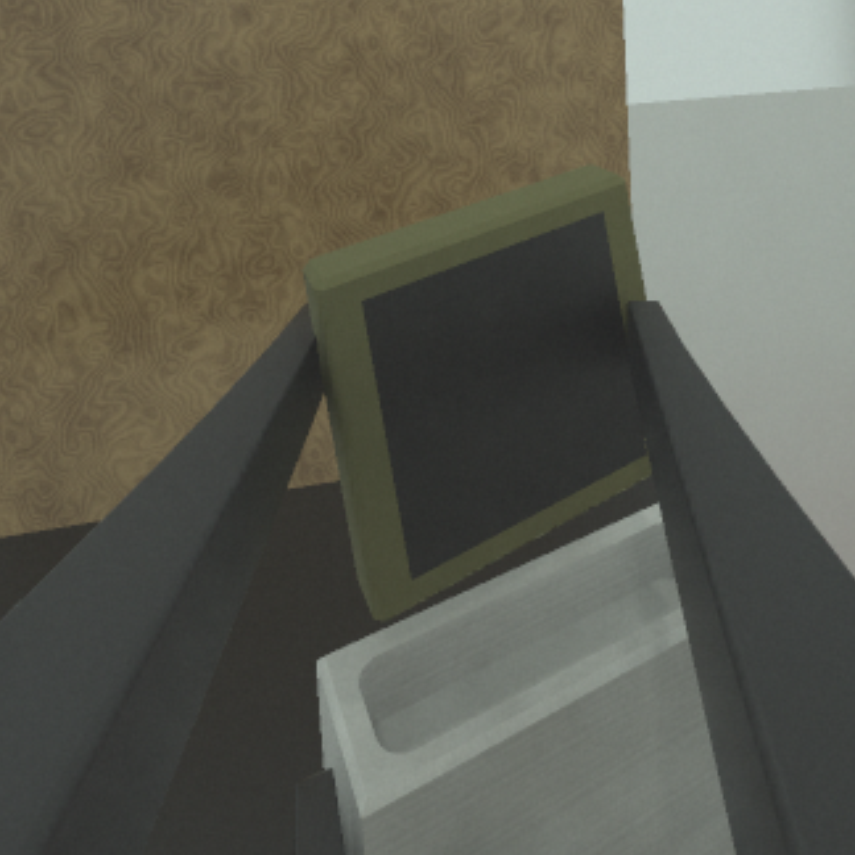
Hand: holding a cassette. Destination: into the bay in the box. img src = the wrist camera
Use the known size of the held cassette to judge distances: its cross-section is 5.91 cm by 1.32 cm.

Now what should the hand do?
Swing the cassette's rear end 6° right, pivoting on its leading end. Shift the cassette 3.2 mm right and 7.3 mm toward the camera. Then push it straight in.
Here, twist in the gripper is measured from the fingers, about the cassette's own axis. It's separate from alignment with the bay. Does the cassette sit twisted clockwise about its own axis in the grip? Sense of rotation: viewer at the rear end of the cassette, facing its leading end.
no
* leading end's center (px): (525, 519)
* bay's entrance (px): (551, 621)
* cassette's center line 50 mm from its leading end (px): (476, 245)
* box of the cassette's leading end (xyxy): [365, 437, 670, 623]
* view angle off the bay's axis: 50°
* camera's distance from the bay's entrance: 18.7 cm
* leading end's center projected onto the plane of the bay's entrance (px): (531, 589)
